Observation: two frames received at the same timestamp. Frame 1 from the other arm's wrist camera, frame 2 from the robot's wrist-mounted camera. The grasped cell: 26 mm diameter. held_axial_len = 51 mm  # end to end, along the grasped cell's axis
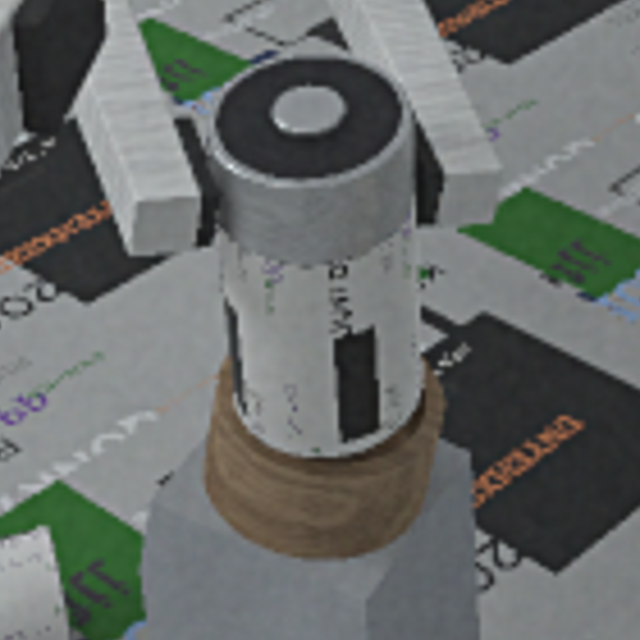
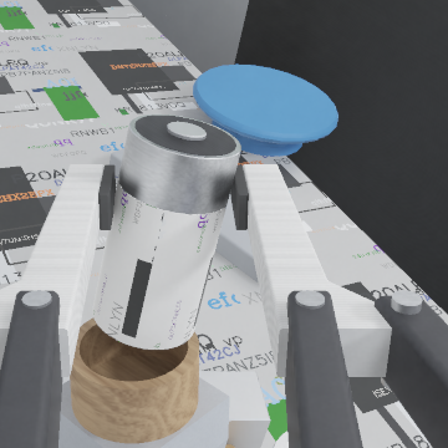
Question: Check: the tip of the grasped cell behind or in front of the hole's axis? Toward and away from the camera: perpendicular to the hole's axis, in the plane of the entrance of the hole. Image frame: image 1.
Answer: in front
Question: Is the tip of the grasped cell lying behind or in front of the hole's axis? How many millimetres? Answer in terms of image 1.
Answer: 4.4 mm in front
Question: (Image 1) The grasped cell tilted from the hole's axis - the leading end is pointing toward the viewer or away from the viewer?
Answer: away
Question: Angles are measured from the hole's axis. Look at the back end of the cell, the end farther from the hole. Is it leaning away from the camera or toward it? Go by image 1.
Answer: Toward it
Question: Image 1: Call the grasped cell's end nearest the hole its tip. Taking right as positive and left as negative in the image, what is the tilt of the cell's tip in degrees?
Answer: 10.3°
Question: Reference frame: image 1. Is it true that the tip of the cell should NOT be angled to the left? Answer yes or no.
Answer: no
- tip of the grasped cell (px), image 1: (328, 386)
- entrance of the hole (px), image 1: (331, 394)
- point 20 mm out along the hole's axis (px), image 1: (352, 286)
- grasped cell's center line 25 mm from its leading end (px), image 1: (319, 257)
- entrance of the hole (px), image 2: (133, 345)
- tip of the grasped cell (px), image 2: (143, 318)
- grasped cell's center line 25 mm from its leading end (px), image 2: (163, 230)
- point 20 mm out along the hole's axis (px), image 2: (132, 275)
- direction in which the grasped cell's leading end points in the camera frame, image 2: [-0.21, 0.91, 0.36]
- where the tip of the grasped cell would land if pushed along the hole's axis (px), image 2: (143, 336)
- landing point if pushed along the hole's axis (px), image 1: (323, 414)
